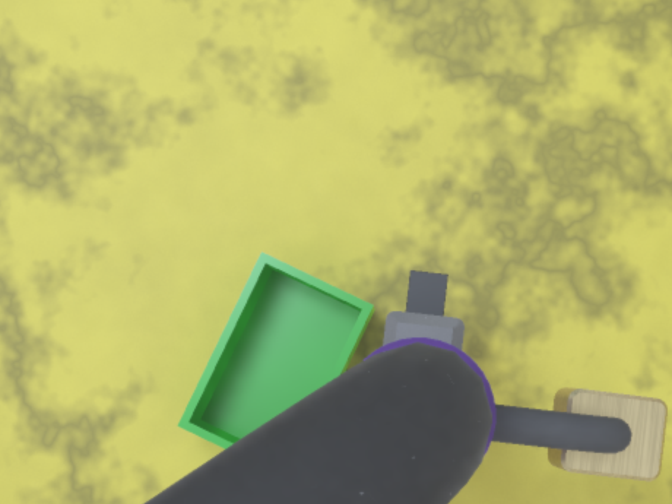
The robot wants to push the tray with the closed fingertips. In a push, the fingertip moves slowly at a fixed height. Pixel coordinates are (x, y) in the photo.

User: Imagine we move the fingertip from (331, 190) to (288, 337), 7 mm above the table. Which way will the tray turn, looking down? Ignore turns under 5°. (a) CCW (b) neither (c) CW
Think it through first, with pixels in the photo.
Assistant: In the photo, it goes mostly down.
The center of mass is at (280, 366).
The push's line passes through the center of mass.
Pushing down, through the center of mass, slides it with almost no turn.
Answer: b
